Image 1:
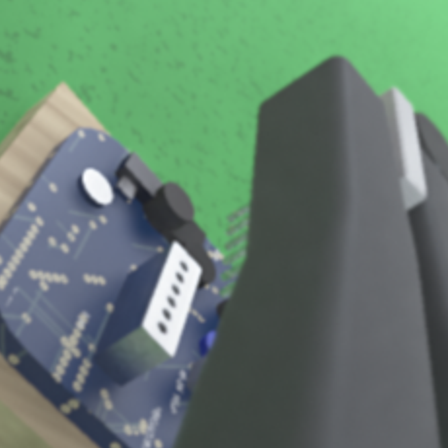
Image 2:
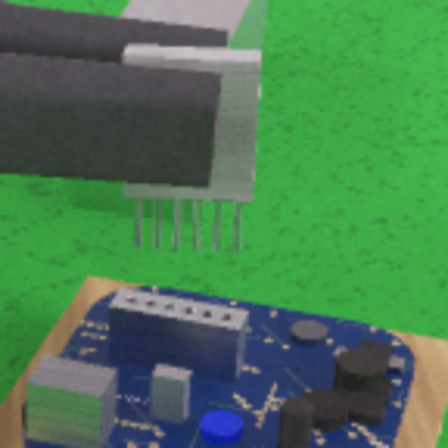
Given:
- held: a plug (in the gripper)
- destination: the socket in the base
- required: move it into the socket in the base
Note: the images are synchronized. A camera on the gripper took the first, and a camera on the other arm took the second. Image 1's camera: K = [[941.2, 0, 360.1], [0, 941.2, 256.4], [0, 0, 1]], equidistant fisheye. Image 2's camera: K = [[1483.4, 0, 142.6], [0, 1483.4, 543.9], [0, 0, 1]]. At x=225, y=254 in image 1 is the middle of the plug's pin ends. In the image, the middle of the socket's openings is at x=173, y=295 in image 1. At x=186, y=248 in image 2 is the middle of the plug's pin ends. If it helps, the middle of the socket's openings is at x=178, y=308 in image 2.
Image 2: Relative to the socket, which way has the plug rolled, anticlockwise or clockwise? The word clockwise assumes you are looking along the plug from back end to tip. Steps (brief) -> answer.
Across its tip, its midline runs from x=135, y=245 to x=238, y=251
Matched to the socket, that would run from x=137, y=241 to x=237, y=255
So it's rolled about 11° anticlockwise
So: anticlockwise
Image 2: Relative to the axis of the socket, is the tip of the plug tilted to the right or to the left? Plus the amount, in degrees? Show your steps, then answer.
Tip at x=186, y=248
20 mm back along its center line: x=191, y=97
If it were straight, that would be at x=196, y=99
The difference has a component of 5.1 px to the left
At about 8.31 px/mm, that's 5.1 / 8.31 = 0.6 mm
Its back end leans asin(0.6 / 20) = 2° that way, so its tip points to the right
So: 2° right
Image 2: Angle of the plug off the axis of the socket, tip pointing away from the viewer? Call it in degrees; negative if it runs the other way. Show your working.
If it were straight, the plug would be seen about 62° from end-on
It's seen about 64° from end-on
Its back end leans 64 - 62 = 2° away from the viewer, so its tip points toward the viewer
So: -2
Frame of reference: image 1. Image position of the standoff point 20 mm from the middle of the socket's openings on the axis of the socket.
x=309, y=210
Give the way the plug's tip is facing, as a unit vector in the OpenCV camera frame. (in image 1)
[-0.80, 0.47, 0.37]
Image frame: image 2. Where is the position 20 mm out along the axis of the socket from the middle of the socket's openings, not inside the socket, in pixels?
x=187, y=166
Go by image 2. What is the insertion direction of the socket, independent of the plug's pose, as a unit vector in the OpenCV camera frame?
[-0.04, 0.77, 0.63]
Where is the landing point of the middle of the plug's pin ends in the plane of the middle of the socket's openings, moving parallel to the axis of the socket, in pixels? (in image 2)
x=183, y=306
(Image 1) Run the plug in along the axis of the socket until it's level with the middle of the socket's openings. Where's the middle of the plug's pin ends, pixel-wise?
x=171, y=289
